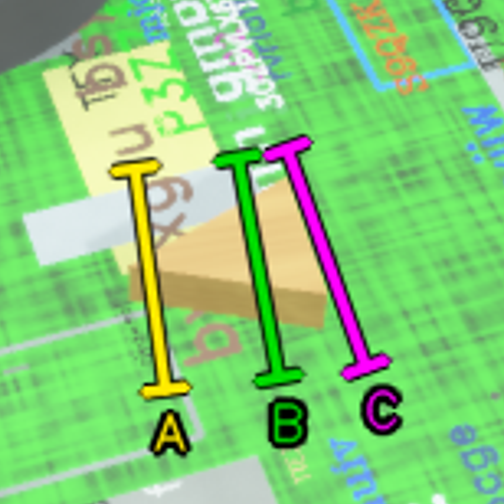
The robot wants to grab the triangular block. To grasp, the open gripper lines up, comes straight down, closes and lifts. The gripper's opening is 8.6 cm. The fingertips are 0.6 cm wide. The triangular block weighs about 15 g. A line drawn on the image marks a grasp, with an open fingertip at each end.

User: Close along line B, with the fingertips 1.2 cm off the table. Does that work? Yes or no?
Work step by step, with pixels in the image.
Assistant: Open fingertips: (238, 158) and (278, 377)
Way in: clear.
The fingers overlap it by 0.7 cm from their tips.
Width at the pads: 3.6 cm
Once gripped, the pads press on it about 25° from head-on.
Weight: about 15 g
Center of mass: (246, 262), 0.3 cm horizontally from the middle of where it's gripped
The pads can hold that.
Answer: Yes
